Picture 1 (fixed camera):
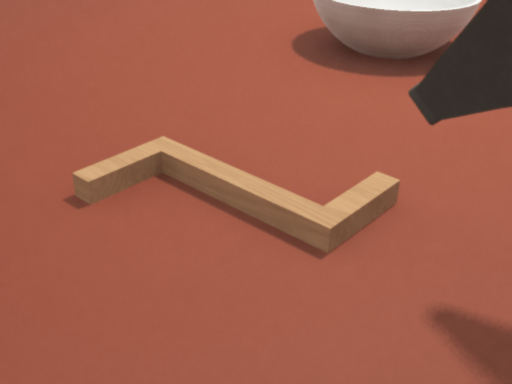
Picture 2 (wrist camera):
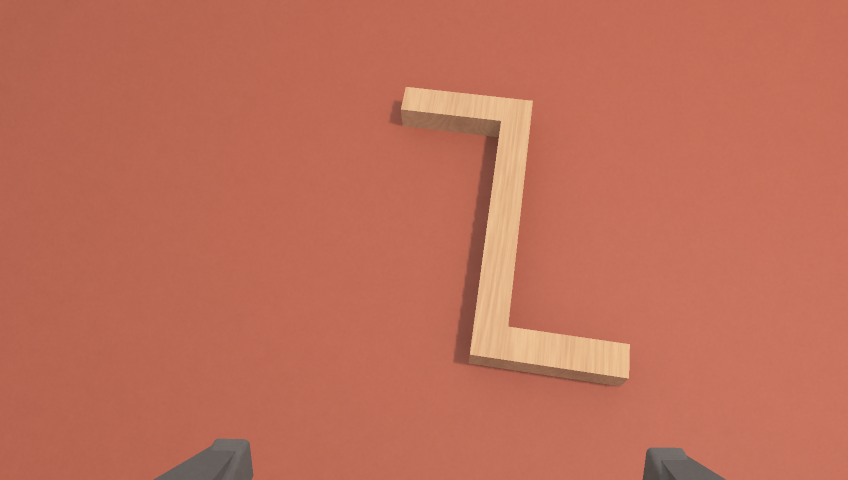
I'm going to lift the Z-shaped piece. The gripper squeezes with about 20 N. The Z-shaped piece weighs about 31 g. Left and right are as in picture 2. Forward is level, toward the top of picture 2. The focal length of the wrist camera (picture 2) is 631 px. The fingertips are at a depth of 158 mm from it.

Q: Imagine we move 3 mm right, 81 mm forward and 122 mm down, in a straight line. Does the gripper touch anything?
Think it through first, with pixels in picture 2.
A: Path of the gripper's tip: (445, 462) to (450, 313)
Height above the table: 113 mm to -9 mm
After 114 mm, a finger hits the Z-shaped piece at (567, 345).
Answer: Yes

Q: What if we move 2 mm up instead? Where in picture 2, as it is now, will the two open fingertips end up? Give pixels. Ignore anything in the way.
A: (249, 457) and (646, 465)

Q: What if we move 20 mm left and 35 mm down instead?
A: (217, 472) and (541, 479)

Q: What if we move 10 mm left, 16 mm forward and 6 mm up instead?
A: (212, 389) and (599, 396)
